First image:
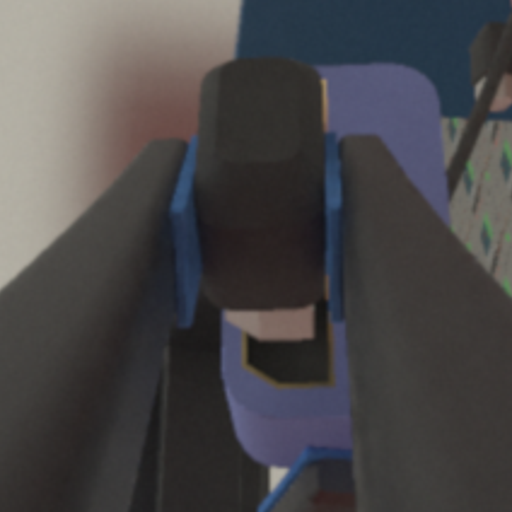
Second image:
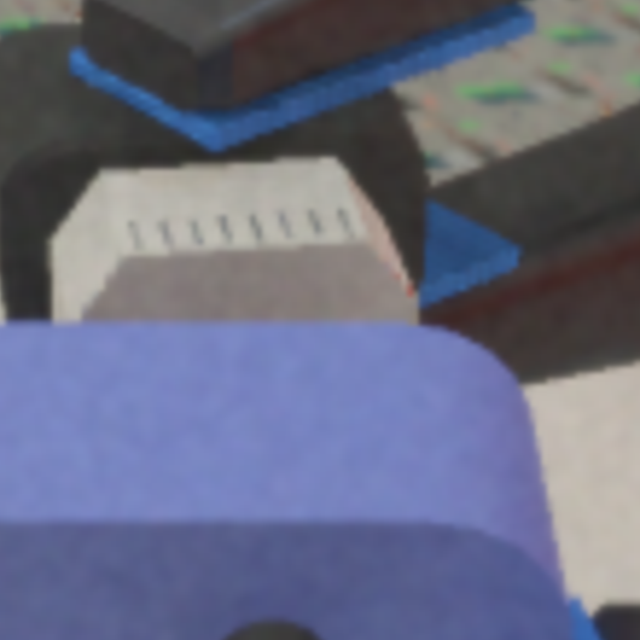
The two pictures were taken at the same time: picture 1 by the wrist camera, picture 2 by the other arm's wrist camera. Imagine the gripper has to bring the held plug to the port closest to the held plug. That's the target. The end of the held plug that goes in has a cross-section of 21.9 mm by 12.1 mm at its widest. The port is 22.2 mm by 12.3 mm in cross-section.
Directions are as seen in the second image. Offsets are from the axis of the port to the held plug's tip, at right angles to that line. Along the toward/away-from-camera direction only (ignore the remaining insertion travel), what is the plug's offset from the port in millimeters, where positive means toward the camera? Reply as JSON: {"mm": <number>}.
{"mm": 1.8}
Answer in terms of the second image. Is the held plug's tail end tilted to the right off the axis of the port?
No
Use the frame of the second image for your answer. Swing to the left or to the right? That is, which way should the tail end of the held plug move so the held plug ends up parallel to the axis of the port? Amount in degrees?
Right, 8°
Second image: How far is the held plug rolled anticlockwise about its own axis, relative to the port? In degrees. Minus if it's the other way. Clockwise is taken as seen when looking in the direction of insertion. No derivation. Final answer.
0
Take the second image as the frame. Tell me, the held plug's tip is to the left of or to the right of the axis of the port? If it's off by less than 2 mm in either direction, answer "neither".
neither
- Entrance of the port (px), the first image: (287, 314)
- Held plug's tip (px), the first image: (270, 274)
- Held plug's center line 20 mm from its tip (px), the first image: (263, 186)
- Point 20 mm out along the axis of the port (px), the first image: (278, 249)
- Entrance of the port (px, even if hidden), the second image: (259, 460)
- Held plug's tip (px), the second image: (245, 330)
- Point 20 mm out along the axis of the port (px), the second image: (248, 288)
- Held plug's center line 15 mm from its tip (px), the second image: (207, 219)
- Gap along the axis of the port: 11.9 mm
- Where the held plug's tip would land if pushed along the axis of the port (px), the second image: (251, 435)
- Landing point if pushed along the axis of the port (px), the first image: (275, 311)
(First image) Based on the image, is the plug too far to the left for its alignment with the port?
Yes
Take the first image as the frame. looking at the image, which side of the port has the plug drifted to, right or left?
left
